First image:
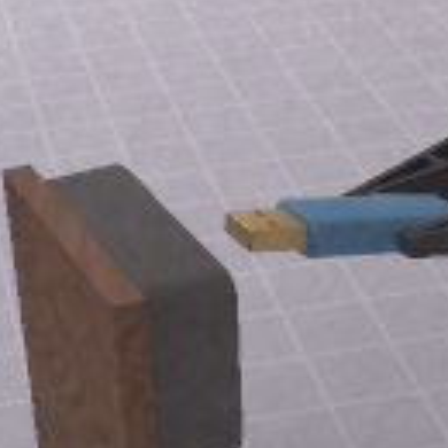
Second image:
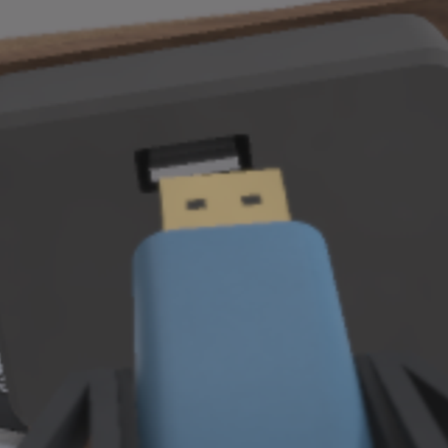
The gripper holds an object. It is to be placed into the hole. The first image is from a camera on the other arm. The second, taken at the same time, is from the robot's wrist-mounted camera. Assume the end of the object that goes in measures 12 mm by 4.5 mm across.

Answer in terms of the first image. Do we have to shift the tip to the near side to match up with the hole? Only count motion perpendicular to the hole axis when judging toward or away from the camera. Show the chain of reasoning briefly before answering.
The first image: tip at (237,231), hole at (182,256)
The second image: tip at (220,191), hole at (193,163)
Let g be the gap along the axis, d the offset away from the first image's camera, and s the offset downward in the first image
s ≈ -2.0 mm
In the first image it looks 11.4 mm out along the axis: 0.94 g - 0.33 d = 11.4
In the second image it looks 2.3 mm across the axis (right is positive): 0.87 d - 0.49 s = 2.3
Solving: g = 12.7 mm, d = 1.5 mm
=> yes
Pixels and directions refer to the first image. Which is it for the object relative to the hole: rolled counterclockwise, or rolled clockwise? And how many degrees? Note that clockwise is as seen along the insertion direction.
clockwise, 4°
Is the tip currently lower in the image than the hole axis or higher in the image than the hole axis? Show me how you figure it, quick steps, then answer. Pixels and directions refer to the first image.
Tip at (237,231), hole at (182,256)
Gap along the axis ≈ 12.6 mm
Pushed straight in, it lands at (177,246)
Its miss has a component of 10.6 px toward the top of the picture
Scale that way ≈ 5.35 px/mm
Offset = 10.6 / 5.35 = 2.0 mm
=> higher
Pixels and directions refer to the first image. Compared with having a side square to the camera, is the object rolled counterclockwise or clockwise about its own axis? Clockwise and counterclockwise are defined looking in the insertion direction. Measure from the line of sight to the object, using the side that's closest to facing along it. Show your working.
Across its tip, its midline runs from (236,242) to (239,220)
Square to the camera, that would run from (238,243) to (237,219)
So it's rolled about 21° counterclockwise
=> counterclockwise
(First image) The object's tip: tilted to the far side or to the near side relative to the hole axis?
near side
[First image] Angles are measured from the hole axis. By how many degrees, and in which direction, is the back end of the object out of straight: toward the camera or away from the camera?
5°, away from the camera
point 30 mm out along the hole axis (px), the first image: (324,220)
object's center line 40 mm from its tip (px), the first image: (415,222)
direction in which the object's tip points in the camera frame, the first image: [-0.90, 0.08, -0.42]
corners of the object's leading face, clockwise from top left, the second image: (159,177), (280,167), (281,206), (162,215)
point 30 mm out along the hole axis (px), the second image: (207,271)
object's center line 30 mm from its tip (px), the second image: (244,379)
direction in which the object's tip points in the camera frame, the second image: [-0.02, -0.60, 0.80]
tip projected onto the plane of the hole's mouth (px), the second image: (214,152)
